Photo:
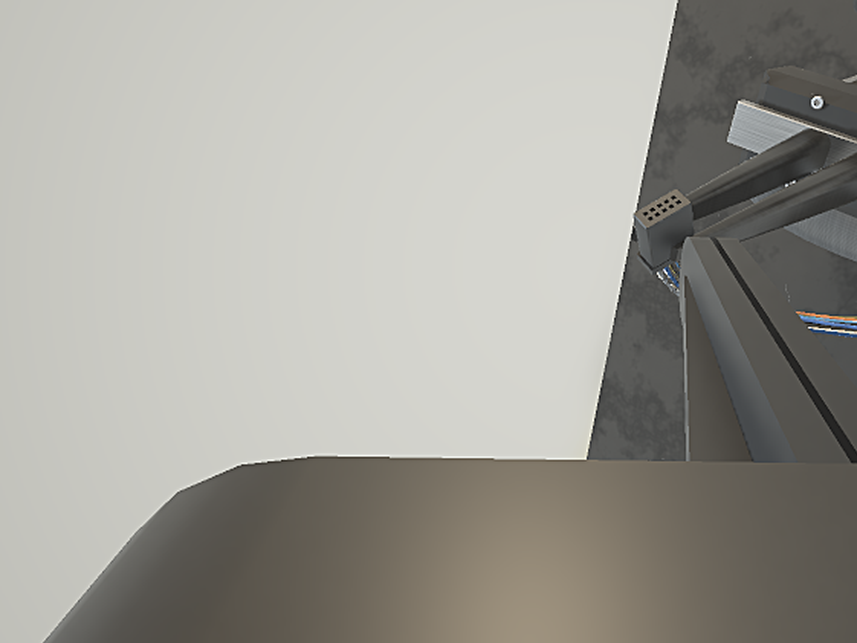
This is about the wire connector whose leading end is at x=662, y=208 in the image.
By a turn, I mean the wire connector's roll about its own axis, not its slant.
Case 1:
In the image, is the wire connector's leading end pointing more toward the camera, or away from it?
toward

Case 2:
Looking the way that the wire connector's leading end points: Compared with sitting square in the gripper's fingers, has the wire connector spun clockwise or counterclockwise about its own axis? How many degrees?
counterclockwise, 19°

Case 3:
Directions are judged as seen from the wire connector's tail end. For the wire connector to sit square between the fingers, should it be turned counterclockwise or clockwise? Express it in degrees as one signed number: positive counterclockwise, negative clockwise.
-19
